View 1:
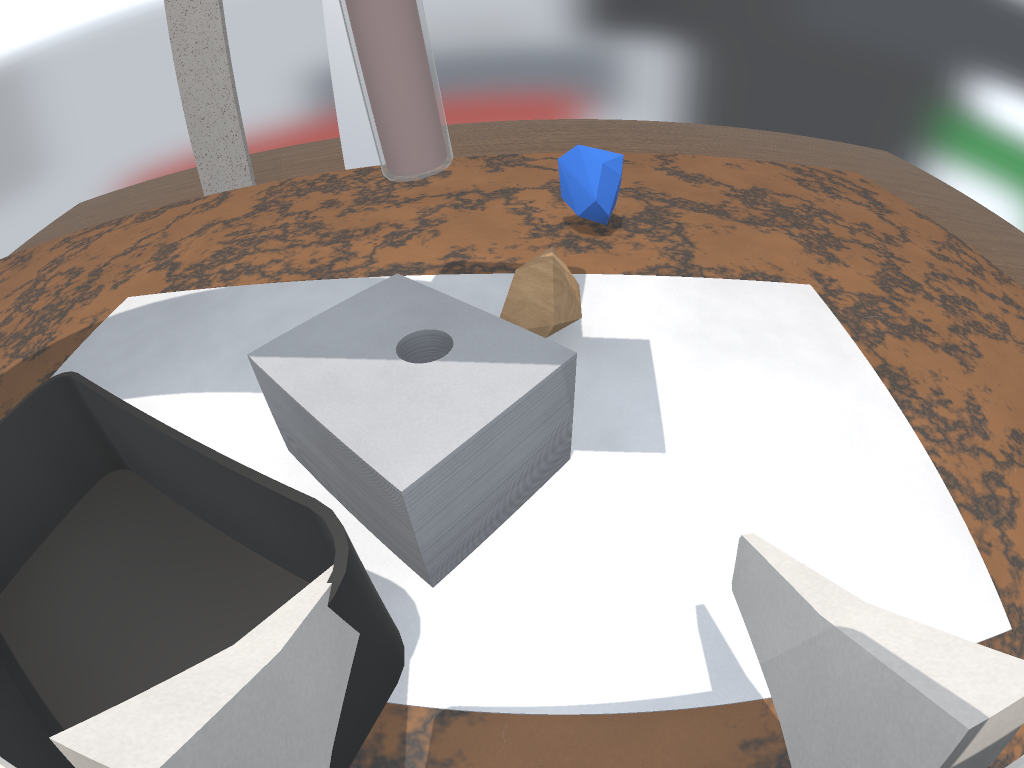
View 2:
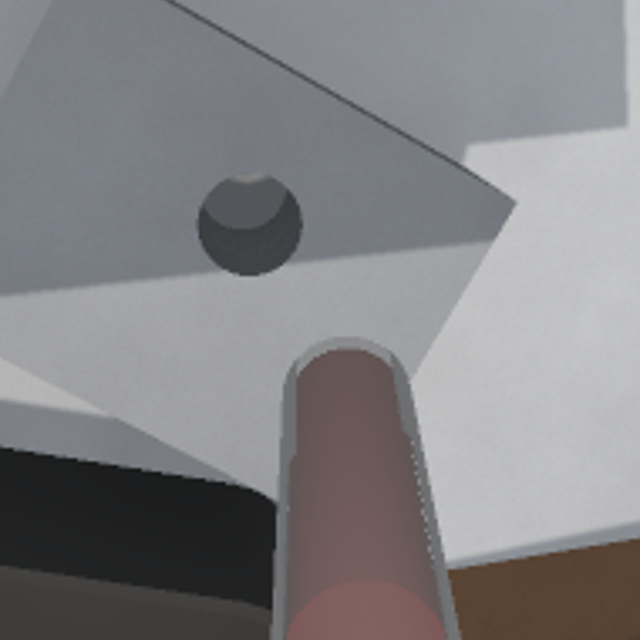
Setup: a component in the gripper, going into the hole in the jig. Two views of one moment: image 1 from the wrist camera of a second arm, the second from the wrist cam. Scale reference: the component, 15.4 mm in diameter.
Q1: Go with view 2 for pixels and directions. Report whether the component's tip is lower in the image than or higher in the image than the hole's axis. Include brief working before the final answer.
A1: Tip at (346, 393), hole at (250, 225)
Gap along the axis ≈ 55.2 mm
Pushed straight in, it lands at (309, 287)
Its miss has a component of 63.2 px down in the image
Scale that way ≈ 6.03 px/mm
Offset = 63.2 / 6.03 = 10.5 mm
So: Lower
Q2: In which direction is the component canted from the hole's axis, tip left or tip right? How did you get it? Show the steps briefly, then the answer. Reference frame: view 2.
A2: Tip at (346, 393)
30 mm back along its center line: (356, 519)
If it were straight, that would be at (381, 490)
The difference has a component of 24.3 px left
At about 10.26 px/mm, that's 24.3 / 10.26 = 2.4 mm
Its rear end leans asin(2.4 / 30) = 5° that way, so its tip points right
So: Right
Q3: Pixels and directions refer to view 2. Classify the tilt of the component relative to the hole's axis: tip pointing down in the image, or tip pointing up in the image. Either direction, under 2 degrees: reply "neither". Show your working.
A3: Tip at (346, 393)
30 mm back along its center line: (356, 519)
If it were straight, that would be at (381, 490)
The difference has a component of 29.7 px down in the image
At about 9.71 px/mm, that's 29.7 / 9.71 = 3.1 mm
Its rear end leans asin(3.1 / 30) = 6° that way, so its tip points up in the image
So: Up
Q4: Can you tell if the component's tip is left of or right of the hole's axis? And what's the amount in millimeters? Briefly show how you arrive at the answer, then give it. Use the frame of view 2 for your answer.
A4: Tip at (346, 393), hole at (250, 225)
Gap along the axis ≈ 55.2 mm
Pushed straight in, it lands at (309, 287)
Its miss has a component of 58.8 px right
Scale that way ≈ 6.15 px/mm
Offset = 58.8 / 6.15 = 9.6 mm
So: Right, 9.6 mm
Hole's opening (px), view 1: (424, 345)
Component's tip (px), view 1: (418, 168)
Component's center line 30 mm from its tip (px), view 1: (388, 34)
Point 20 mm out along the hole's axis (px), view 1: (414, 285)
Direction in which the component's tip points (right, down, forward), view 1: [0.13, 0.70, 0.70]
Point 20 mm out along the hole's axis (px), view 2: (255, 249)
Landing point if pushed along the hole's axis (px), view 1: (444, 370)
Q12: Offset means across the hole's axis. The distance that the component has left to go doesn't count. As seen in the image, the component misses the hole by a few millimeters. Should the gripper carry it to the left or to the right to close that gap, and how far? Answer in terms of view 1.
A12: To the left, 4.6 mm
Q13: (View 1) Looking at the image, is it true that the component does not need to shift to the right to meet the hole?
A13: Yes
